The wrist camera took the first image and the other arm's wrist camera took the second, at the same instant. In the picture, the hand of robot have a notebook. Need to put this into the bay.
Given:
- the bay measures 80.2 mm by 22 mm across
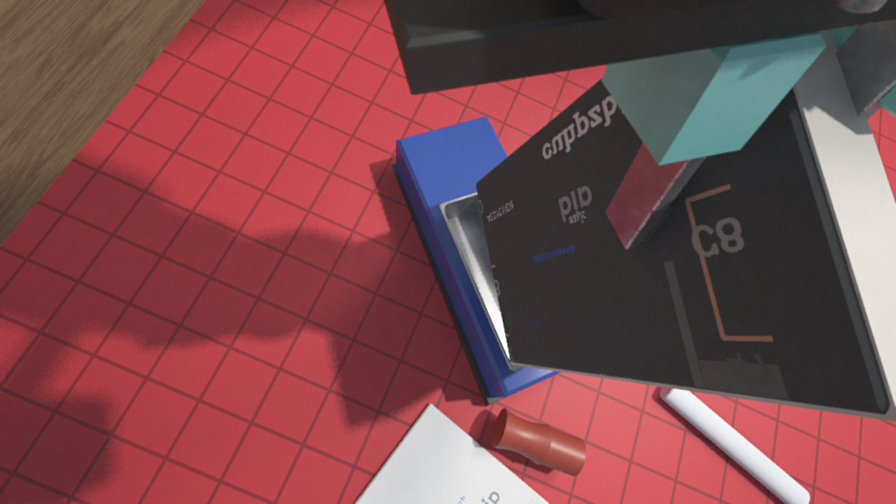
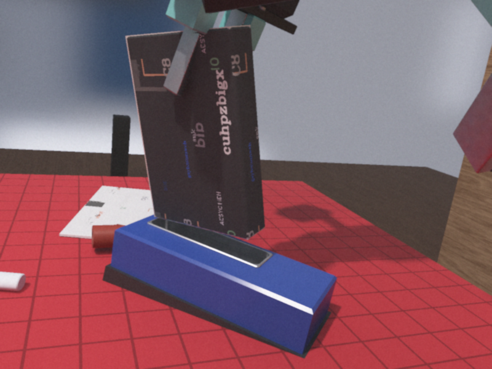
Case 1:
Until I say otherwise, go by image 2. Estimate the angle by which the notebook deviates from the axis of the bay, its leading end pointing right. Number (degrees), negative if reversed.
15.6
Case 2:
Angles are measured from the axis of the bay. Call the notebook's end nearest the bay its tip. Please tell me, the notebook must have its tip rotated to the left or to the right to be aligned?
To the left.
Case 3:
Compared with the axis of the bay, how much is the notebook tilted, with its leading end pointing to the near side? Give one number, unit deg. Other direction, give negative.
-2.3
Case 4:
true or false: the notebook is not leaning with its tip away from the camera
false
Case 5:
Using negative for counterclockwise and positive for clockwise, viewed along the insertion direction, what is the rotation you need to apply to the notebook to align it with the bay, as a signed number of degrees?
-9.4°
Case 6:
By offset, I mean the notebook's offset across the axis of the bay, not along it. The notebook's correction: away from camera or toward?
Away from the camera.
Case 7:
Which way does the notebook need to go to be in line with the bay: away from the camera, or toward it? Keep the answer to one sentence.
It needs to go away from the camera.
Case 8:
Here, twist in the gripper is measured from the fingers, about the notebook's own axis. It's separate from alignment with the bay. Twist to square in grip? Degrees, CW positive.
-2.2°
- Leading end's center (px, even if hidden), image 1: [511, 267]
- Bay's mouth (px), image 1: [497, 273]
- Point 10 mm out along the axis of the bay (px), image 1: [502, 266]
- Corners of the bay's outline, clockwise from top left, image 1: [441, 205], [483, 192], [557, 348], [513, 368]
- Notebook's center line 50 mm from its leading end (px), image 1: [588, 244]
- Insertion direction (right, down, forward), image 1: [-0.12, 0.34, 0.93]
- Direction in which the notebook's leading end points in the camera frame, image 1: [-0.34, 0.18, 0.92]
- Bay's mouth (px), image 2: [209, 237]
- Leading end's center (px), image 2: [207, 222]
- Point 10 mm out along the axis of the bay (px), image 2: [211, 223]
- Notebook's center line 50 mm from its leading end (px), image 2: [198, 146]
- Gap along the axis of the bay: 11.2 mm
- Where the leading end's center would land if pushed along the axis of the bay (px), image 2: [204, 238]
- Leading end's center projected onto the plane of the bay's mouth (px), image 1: [504, 275]
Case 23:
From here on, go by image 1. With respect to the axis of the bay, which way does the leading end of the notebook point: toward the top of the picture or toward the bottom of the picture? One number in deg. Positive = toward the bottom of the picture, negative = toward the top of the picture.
-8.5
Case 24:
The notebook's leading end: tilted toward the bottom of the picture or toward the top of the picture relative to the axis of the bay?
Up
